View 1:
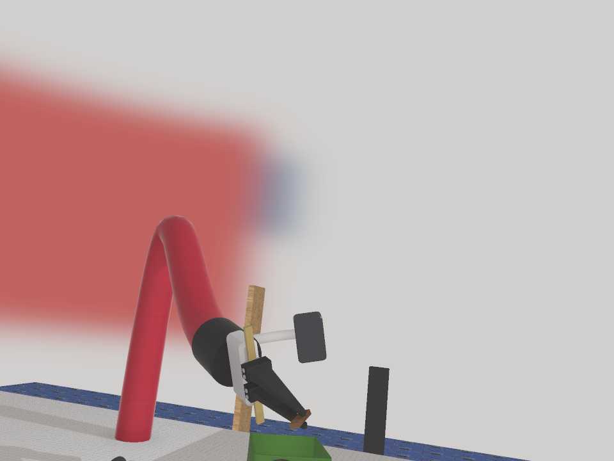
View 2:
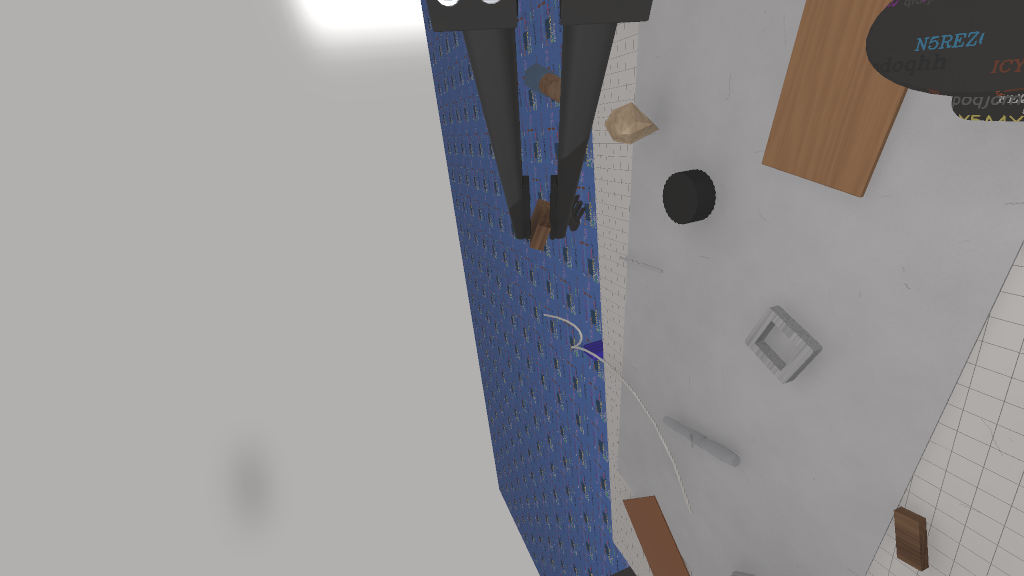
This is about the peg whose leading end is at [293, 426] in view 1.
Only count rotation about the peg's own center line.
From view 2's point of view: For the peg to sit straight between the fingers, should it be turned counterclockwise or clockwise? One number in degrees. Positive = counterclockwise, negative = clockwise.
19
